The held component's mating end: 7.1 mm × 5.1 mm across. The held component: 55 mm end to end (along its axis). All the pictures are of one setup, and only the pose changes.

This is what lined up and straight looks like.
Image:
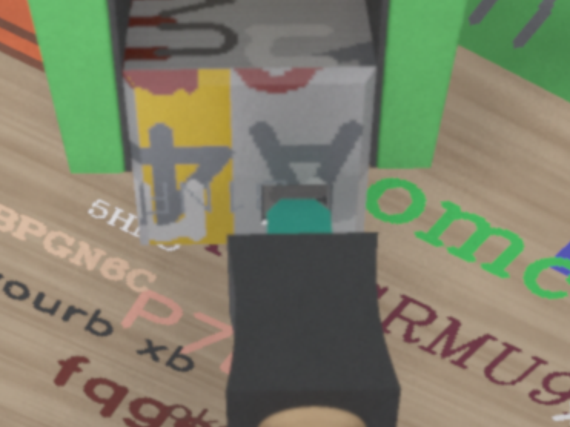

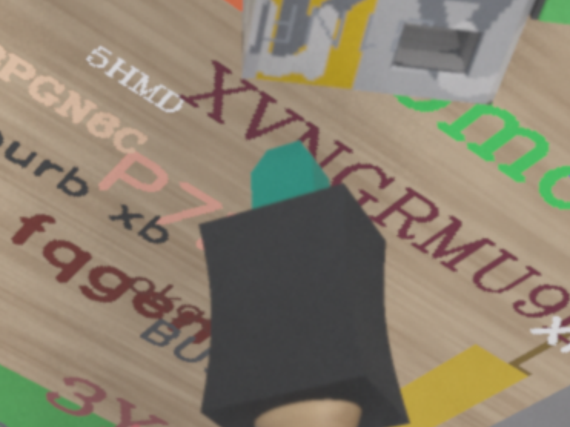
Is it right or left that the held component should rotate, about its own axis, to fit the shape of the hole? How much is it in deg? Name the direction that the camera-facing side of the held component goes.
right, 34°
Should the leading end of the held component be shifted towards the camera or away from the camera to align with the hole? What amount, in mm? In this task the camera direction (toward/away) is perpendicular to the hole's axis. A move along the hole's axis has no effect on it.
towards, 11.8 mm
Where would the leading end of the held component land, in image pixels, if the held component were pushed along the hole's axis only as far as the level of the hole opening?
x=288, y=148

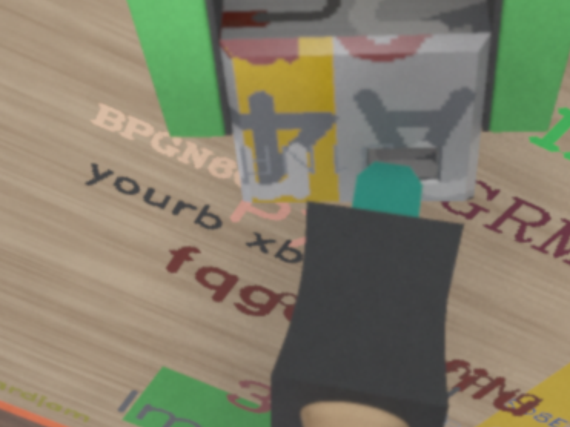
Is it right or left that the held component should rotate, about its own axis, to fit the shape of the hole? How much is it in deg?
left, 4°
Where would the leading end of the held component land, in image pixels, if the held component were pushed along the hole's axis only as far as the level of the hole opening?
x=391, y=166

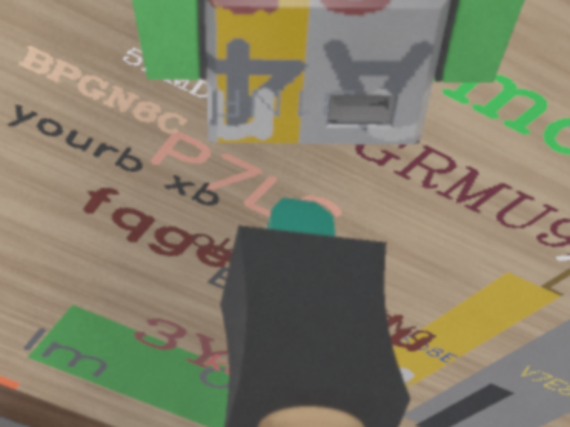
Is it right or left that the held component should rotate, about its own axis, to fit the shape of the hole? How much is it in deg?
left, 9°
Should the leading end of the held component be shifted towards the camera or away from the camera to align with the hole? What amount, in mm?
towards, 1.8 mm
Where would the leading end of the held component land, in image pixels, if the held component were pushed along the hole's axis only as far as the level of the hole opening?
x=294, y=124

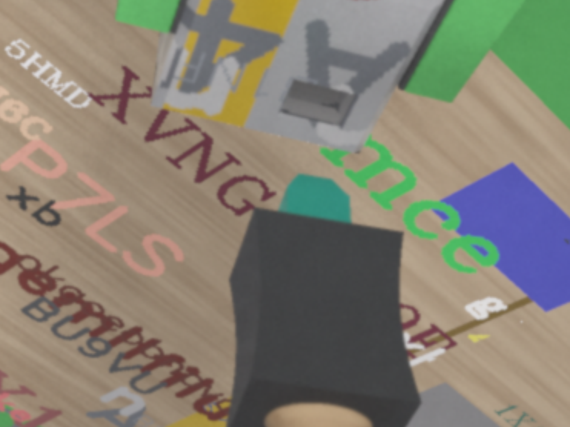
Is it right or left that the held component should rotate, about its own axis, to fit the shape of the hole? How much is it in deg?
right, 4°
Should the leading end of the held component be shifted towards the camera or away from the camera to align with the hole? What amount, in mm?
towards, 2.0 mm
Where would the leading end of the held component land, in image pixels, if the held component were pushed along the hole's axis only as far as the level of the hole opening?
x=310, y=117

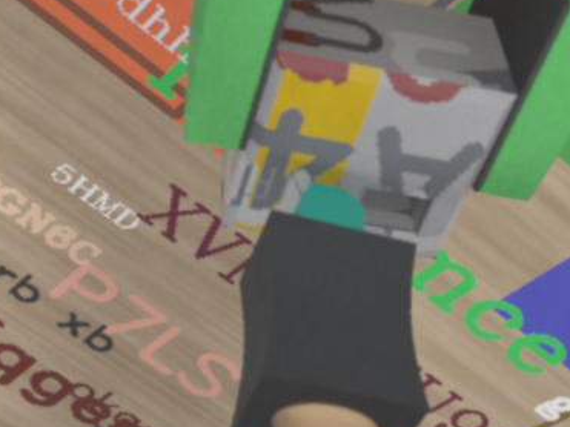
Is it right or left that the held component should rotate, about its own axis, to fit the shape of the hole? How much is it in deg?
left, 2°
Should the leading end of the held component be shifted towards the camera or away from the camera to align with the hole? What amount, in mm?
away, 4.7 mm
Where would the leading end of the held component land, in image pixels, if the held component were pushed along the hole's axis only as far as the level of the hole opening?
x=325, y=191
